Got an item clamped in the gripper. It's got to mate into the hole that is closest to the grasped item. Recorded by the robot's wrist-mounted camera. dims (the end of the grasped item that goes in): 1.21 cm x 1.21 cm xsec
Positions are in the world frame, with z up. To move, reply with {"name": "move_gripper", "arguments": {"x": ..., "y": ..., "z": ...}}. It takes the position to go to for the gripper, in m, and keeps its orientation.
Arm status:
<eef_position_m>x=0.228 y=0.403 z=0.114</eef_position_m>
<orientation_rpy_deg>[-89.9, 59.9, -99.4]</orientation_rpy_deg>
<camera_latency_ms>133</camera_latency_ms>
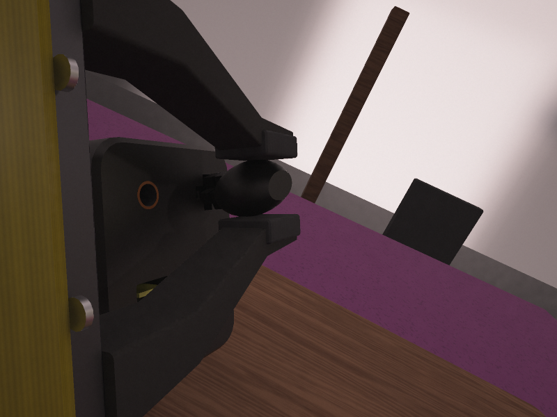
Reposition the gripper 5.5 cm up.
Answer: {"name": "move_gripper", "arguments": {"x": 0.228, "y": 0.403, "z": 0.169}}
